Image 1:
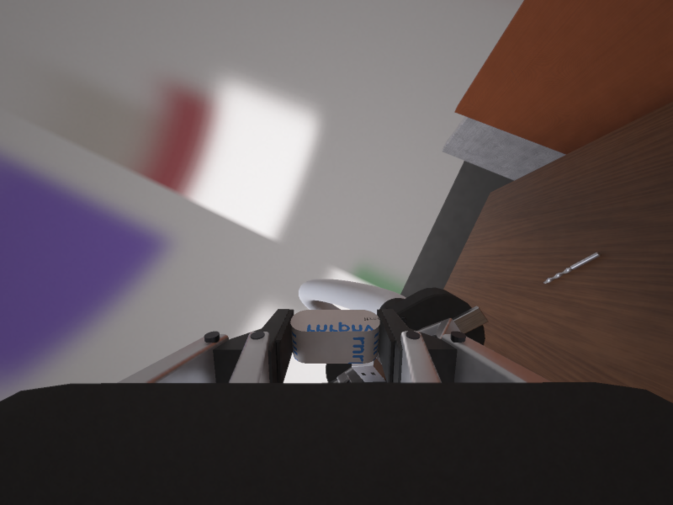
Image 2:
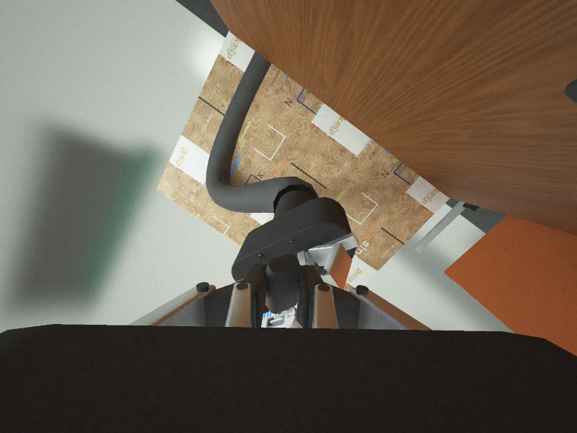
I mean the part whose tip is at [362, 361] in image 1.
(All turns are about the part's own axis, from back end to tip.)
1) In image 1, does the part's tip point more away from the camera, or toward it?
Toward

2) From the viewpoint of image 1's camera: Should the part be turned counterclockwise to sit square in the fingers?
Yes
